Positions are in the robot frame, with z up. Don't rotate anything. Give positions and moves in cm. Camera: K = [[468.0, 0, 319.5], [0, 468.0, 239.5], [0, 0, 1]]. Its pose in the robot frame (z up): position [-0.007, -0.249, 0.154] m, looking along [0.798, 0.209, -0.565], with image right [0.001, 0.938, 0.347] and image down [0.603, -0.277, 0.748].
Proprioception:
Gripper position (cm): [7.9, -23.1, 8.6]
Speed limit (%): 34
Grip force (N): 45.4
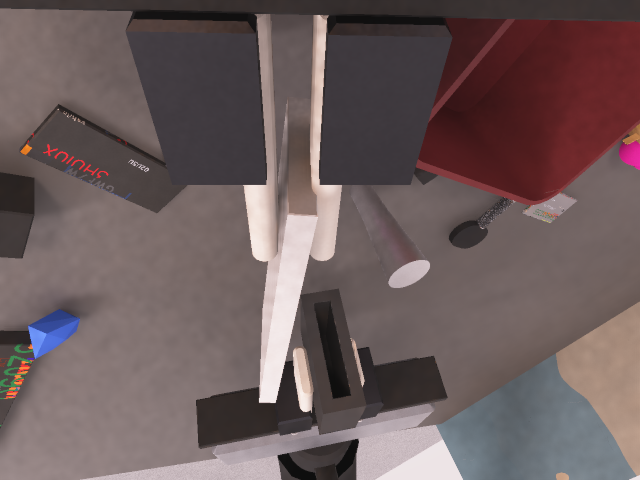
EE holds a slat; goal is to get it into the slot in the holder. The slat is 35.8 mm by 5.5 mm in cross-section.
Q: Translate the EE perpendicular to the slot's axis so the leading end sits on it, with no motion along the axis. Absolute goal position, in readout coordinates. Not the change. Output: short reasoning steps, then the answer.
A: Now at [7.9, -23.1, 8.6]
Move by [0.0, 2.3, 0.4]
x: 7.9 + 0.0 = 7.9
y: -23.1 + 2.3 = -20.8
z: 8.6 + 0.4 = 9.0
=> [7.9, -20.8, 9.0]
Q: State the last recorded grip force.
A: 45.4 N
